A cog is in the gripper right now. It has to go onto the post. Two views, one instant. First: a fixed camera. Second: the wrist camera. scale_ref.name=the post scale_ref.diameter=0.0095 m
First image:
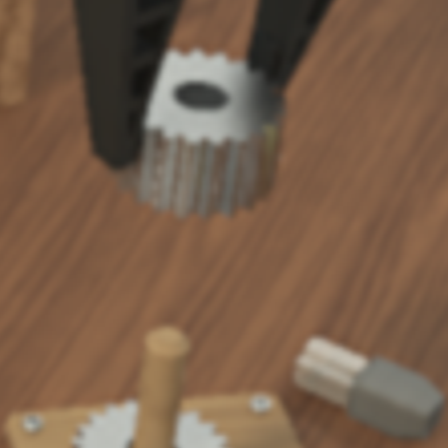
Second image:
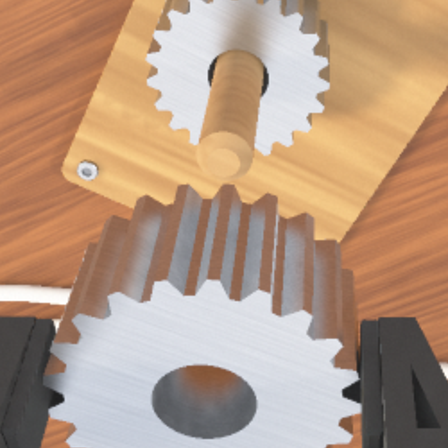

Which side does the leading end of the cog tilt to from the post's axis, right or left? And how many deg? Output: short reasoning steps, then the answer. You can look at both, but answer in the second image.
Leading end at x=219, y=300
10 mm back along its center line: x=211, y=352
If it were straight, that would be at x=211, y=352
The difference has a component of 0.0 px right
At about 8.39 px/mm, that's 0.0 / 8.39 = 0.0 mm
Its back end leans asin(0.0 / 10) = 0° that way
Answer: 0°
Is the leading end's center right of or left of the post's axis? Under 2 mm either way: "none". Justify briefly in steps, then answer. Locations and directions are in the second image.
Leading end at x=219, y=300, post at x=223, y=162
Gap along the axis ≈ 39.6 mm
Pushed straight on, it lands at x=242, y=147
Its miss has a component of 15.9 px right
Scale that way ≈ 6.12 px/mm
Offset = 15.9 / 6.12 = 2.6 mm
Answer: Right
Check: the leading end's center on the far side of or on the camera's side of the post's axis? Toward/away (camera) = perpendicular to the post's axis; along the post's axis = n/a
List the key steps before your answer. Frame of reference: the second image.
The second image: leading end at x=219, y=300, post at x=223, y=162
The first image: leading end at x=190, y=170, post at x=168, y=335
Let g be the gap along the axis, d the offset away from the second image's camera, and s the offset to the right in the second image
s ≈ 2.6 mm
In the second image it looks 17.4 mm out along the axis: 0.52 g + 0.85 d - 0.01 s = 17.4
In the first image it looks 34.4 mm out along the axis: 0.8 g - 0.47 d + 0.36 s = 34.4
Solving: g = 39.6 mm, d = -3.7 mm
Answer: Camera's side
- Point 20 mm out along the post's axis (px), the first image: x=179, y=259
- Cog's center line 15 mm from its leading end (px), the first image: x=198, y=109
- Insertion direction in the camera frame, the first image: [-0.09, 0.84, 0.53]
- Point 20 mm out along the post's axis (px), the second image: x=211, y=232
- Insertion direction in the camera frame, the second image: [-0.02, -0.61, 0.79]
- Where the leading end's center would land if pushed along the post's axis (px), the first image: x=169, y=323
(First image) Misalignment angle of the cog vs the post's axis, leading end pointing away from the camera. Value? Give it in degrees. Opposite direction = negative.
0
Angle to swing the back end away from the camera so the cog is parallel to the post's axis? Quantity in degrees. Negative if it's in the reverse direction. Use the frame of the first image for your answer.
0
